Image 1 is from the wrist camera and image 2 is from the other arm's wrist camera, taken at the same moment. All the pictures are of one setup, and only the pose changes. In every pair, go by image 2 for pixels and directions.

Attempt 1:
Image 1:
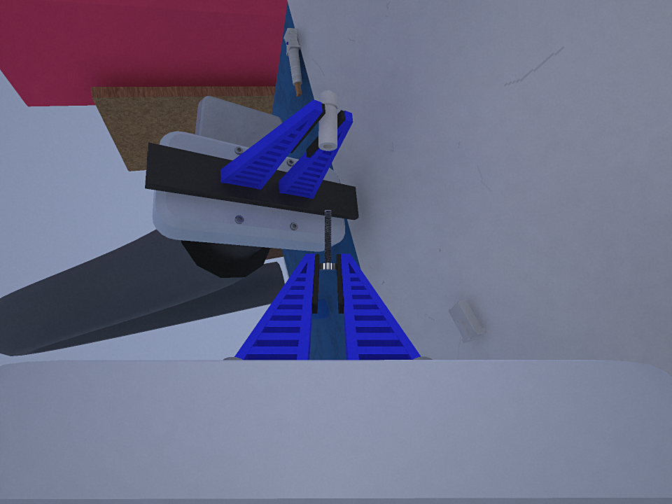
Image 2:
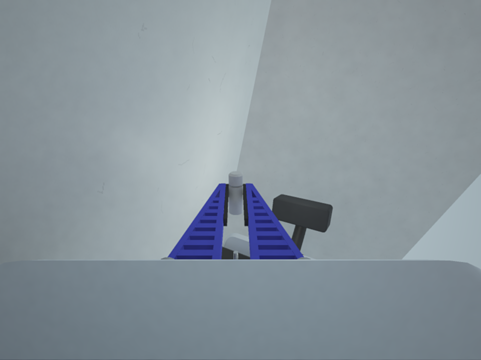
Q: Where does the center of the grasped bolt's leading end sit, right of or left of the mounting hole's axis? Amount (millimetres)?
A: 0.0 mm
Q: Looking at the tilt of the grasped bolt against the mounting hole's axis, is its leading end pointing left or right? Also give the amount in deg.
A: 0°
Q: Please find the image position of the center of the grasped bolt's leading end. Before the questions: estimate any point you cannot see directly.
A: [235, 252]
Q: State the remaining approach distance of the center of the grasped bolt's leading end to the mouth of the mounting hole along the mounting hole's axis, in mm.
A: 28.1 mm

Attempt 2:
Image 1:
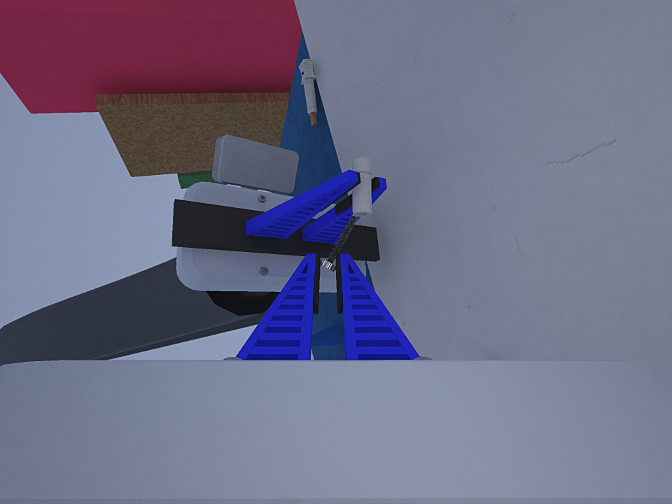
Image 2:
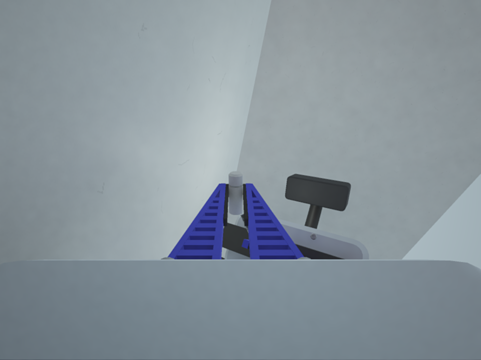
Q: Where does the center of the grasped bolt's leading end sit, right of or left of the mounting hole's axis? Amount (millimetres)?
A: 3.8 mm right
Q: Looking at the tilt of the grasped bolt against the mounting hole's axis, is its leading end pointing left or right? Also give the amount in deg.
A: 24° left
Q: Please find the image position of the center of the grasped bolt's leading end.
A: [242, 213]
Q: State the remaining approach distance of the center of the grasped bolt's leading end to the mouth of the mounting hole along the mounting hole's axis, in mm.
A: 1.4 mm

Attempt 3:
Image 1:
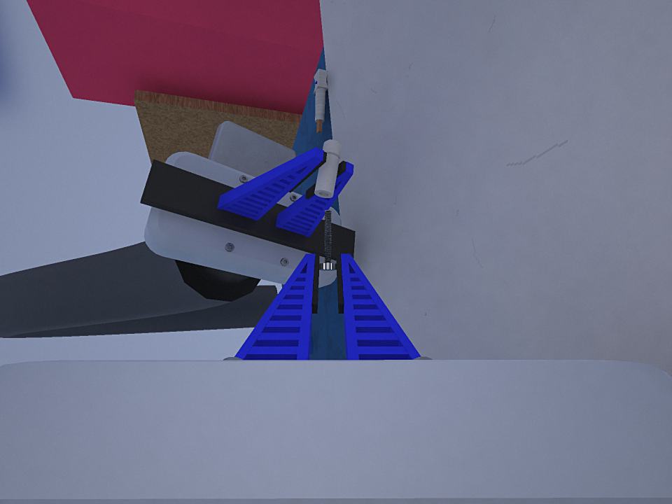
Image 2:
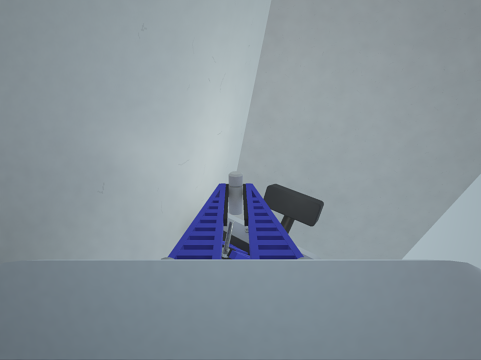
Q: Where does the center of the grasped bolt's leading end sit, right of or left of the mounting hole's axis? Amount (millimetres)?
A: 2.4 mm left
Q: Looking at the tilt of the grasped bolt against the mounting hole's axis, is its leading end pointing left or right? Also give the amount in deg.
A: 11° right
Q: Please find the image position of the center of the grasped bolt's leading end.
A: [231, 220]
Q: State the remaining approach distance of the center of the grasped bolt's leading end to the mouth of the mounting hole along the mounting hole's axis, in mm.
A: 7.1 mm

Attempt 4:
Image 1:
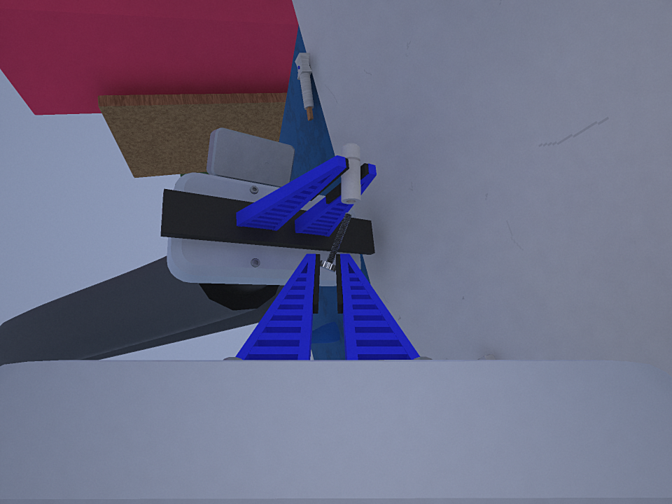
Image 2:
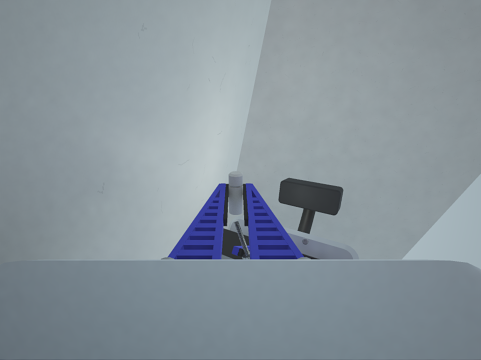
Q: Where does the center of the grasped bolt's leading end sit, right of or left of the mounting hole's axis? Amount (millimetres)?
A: 0.0 mm
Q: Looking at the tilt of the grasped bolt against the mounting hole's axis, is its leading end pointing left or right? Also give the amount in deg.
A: 18° left
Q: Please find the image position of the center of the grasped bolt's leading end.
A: [235, 220]
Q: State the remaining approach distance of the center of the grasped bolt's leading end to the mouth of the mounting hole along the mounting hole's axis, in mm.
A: 5.0 mm
